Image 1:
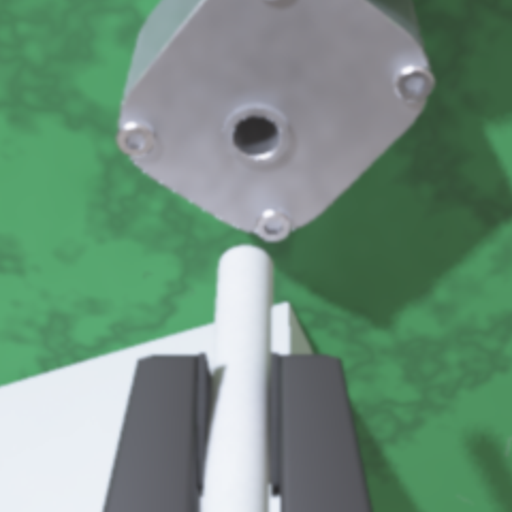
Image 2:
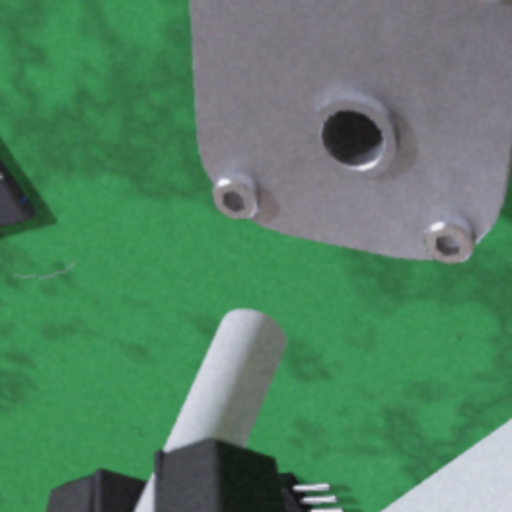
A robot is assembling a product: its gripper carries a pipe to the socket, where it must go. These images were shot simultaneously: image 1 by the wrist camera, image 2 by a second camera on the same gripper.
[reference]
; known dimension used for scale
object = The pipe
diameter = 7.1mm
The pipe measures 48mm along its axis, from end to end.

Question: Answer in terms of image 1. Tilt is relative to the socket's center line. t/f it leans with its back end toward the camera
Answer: false
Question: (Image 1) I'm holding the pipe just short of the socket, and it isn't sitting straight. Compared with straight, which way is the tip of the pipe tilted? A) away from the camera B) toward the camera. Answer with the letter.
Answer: B
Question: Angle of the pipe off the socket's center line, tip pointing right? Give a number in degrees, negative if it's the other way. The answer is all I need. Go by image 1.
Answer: 0
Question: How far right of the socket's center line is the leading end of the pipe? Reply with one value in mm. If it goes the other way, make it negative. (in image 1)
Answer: -0.8
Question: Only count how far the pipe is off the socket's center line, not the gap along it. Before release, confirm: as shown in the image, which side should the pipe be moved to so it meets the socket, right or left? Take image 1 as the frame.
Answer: Right
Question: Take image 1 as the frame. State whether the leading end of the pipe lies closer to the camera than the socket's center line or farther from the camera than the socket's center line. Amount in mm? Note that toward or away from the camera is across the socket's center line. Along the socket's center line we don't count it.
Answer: 0.0 mm
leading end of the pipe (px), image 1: (246, 267)
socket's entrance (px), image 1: (256, 137)
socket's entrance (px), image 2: (351, 140)
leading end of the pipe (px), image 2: (253, 334)
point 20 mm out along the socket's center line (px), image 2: (299, 249)
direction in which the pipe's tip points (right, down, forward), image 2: [0.33, -0.79, 0.52]
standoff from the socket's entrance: 33.3 mm
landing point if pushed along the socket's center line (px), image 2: (346, 143)
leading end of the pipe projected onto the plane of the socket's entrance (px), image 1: (251, 137)
